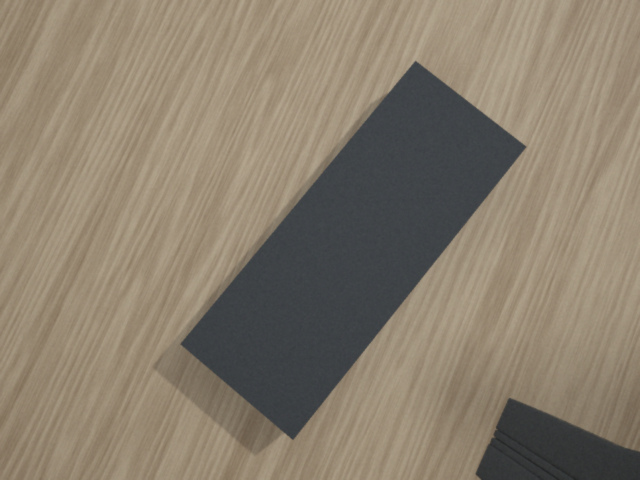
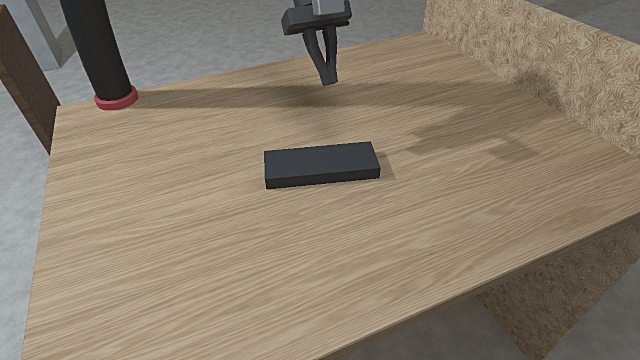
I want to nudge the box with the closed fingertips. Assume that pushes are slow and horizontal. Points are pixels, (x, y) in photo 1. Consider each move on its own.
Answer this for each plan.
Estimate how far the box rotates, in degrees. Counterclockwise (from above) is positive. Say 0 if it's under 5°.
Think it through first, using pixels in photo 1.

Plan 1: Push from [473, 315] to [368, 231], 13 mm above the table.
Center of mass: [354, 245]
Looking along the push, its line passes 11 mm right of the center of mass.
Pushing on the right turns it counterclockwise.
Answer: 17

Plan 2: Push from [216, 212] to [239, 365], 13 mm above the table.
Center of mass: [354, 245]
Looking along the push, its line passes 73 mm right of the center of mass.
Pushing on the right turns it counterclockwise.
Answer: 23

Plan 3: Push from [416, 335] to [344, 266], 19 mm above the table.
Center of mass: [354, 245]
Looking along the push, its line passes 13 mm left of the center of mass.
Pushing on the left turns it clockwise.
Answer: -9
